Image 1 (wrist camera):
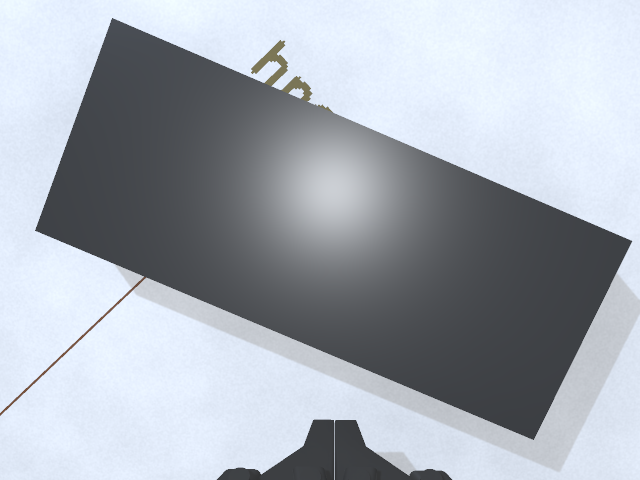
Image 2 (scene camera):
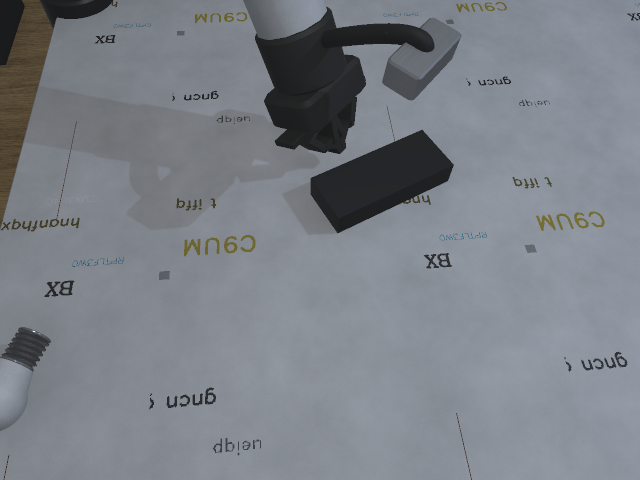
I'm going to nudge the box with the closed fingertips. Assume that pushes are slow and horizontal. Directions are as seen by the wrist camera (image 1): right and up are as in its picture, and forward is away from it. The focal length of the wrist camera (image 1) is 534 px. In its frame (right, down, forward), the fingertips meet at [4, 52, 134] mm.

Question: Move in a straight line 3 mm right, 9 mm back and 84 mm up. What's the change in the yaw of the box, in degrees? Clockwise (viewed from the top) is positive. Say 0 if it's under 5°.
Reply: -35

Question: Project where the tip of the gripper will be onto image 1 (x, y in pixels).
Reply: [346, 103]

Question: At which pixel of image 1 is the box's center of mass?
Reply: [330, 230]

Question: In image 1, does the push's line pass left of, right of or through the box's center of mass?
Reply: Right of it

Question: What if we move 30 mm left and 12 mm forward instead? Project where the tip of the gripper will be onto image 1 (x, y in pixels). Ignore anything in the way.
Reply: [223, 430]
